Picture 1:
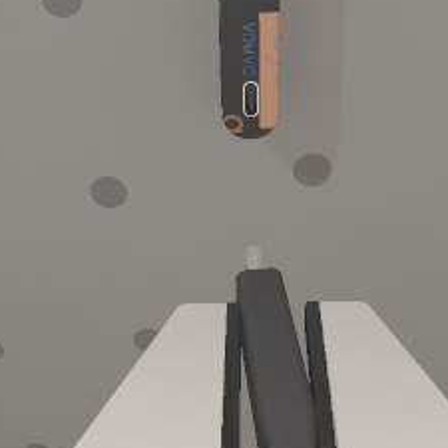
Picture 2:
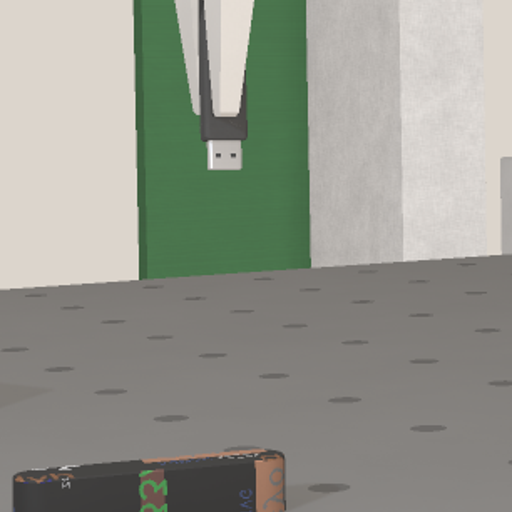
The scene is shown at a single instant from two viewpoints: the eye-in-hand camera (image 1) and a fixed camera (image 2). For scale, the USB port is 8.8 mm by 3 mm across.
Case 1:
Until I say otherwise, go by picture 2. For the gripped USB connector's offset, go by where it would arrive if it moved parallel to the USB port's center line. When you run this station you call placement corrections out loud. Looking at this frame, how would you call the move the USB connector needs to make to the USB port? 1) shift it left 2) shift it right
2

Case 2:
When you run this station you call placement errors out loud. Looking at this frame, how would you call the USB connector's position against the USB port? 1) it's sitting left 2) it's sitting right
1

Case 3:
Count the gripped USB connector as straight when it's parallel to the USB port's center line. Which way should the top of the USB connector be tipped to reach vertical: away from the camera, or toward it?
toward
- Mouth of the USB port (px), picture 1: (251, 99)
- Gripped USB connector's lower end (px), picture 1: (252, 265)
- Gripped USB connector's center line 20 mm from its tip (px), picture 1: (270, 354)
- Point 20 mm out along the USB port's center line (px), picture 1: (251, 136)
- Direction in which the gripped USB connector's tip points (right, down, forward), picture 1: [-0.11, -0.48, 0.87]
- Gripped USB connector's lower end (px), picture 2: (224, 169)
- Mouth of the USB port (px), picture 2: (238, 456)
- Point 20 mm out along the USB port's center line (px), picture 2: (236, 373)
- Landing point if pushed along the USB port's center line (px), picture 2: (230, 456)
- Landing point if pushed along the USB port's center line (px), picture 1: (250, 92)
